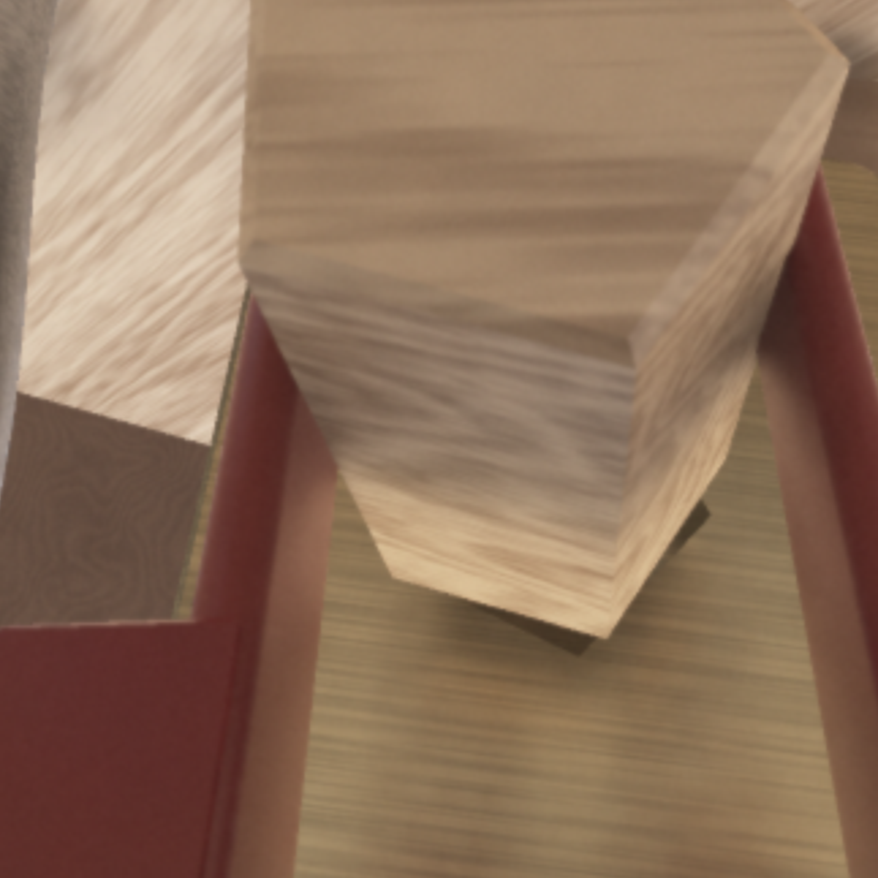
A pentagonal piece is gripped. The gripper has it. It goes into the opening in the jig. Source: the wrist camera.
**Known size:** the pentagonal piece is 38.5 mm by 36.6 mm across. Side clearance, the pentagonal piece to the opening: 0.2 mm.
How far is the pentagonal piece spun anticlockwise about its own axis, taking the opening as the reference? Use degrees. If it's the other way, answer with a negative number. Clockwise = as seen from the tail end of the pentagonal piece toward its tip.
+9
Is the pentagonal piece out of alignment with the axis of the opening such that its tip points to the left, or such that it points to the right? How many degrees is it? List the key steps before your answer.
Tip at (542, 468)
50 mm back along its center line: (531, 295)
If it were straight, that would be at (531, 295)
The difference has a component of 0.0 px to the right
At about 12.28 px/mm, that's 0.0 / 12.28 = 0.0 mm
Its tail end leans asin(0.0 / 50) = 0° that way
=> 0 deg
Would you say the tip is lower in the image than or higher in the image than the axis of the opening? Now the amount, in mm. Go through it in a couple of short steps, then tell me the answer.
Tip at (542, 468), opening at (548, 494)
Gap along the axis ≈ 23.2 mm
Pushed straight in, it lands at (545, 520)
Its miss has a component of 25.6 px toward the bottom of the picture
Scale that way ≈ 7.79 px/mm
Offset = 25.6 / 7.79 = 3.3 mm
=> 3.3 mm lower
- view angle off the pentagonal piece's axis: 16 deg
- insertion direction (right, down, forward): [0.01, 0.38, 0.93]
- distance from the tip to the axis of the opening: 3.3 mm
